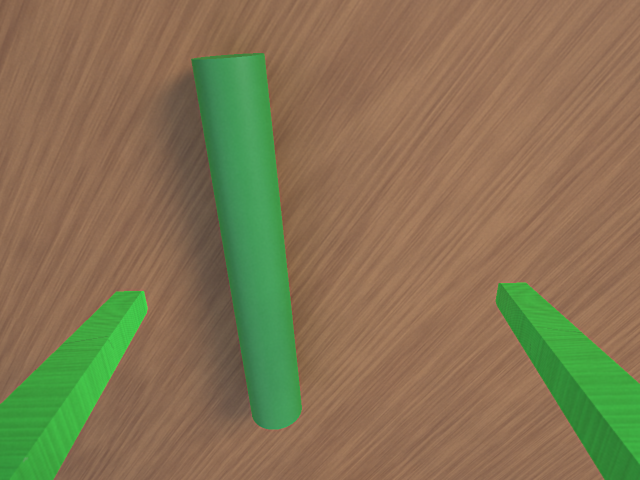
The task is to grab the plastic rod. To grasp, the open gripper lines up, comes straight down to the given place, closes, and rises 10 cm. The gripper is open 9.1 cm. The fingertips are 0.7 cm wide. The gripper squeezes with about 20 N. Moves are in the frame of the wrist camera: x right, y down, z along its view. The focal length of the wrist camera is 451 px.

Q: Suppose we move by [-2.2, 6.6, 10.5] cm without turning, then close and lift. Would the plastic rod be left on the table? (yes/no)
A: no

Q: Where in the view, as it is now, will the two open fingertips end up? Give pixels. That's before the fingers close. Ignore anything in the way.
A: [183, 404] and [368, 400]

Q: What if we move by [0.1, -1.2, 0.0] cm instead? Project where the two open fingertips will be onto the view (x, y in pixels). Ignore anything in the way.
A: [148, 254] and [499, 247]

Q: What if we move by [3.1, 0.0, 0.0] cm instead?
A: [263, 299] and [614, 292]

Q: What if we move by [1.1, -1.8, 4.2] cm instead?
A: [223, 234] and [482, 228]

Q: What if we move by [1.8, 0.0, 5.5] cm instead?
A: [248, 280] and [486, 275]

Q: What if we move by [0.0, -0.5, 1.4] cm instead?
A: [163, 275] and [478, 268]

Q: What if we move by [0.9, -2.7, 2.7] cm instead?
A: [206, 202] and [491, 196]

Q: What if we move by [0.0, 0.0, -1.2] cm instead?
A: [126, 306] and [516, 297]

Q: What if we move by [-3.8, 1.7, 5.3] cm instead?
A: [99, 326] and [341, 320]
